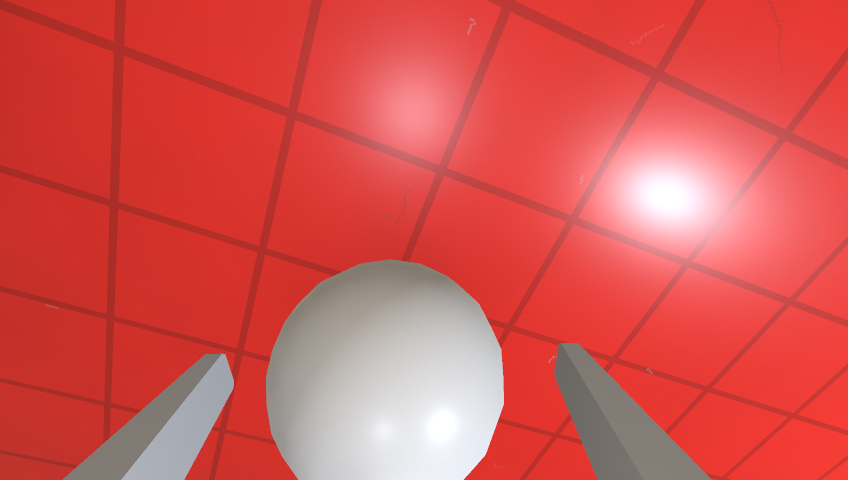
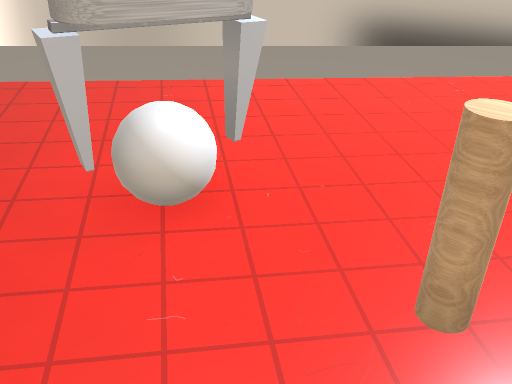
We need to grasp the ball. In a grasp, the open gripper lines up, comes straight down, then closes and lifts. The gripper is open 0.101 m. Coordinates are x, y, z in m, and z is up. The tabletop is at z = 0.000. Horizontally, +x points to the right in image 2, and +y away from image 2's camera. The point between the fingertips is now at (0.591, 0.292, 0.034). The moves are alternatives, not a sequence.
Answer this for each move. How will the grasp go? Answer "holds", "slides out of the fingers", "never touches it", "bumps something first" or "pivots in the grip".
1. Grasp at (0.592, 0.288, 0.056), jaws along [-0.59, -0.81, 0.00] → slides out of the fingers
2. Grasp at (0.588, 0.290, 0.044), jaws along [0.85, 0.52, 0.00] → holds
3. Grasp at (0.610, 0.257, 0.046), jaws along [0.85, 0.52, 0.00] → slides out of the fingers
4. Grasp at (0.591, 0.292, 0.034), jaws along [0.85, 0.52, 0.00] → holds
